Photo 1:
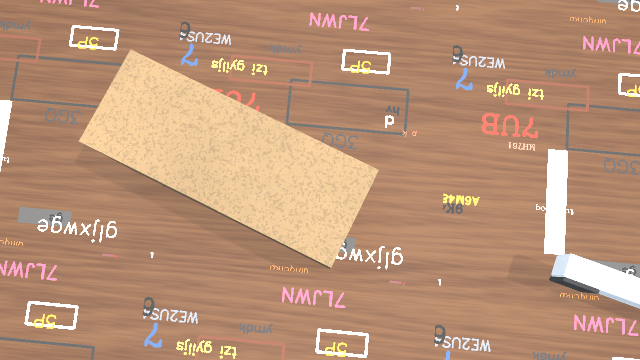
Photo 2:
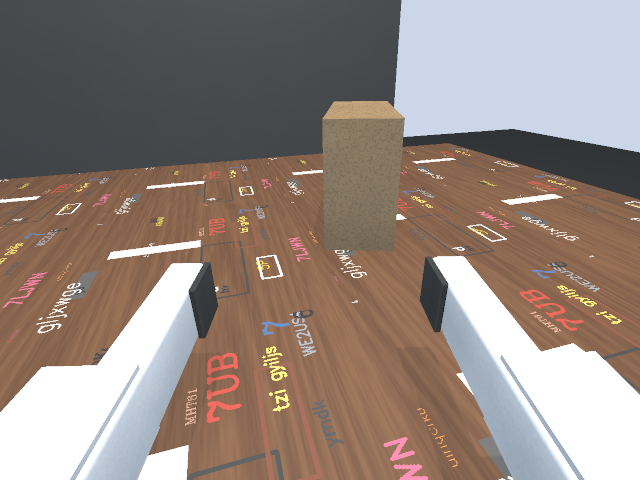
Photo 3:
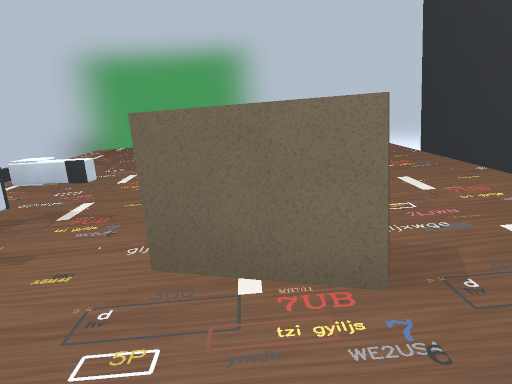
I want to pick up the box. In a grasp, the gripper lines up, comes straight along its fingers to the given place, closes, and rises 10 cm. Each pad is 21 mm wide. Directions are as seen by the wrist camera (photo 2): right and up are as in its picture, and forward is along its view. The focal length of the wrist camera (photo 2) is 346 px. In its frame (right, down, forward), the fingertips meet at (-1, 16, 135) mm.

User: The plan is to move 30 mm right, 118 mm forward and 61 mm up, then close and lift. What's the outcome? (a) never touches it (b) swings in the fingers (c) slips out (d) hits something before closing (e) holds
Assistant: e

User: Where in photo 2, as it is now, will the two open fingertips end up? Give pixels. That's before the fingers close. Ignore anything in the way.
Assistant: (305, 180) and (415, 177)
